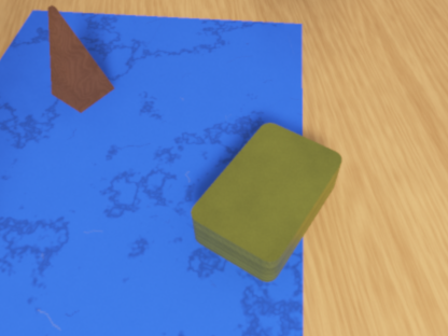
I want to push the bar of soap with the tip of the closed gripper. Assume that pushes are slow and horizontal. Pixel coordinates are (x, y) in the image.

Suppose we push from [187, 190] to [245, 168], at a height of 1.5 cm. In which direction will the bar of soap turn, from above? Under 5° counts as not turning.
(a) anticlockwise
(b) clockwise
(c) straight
b
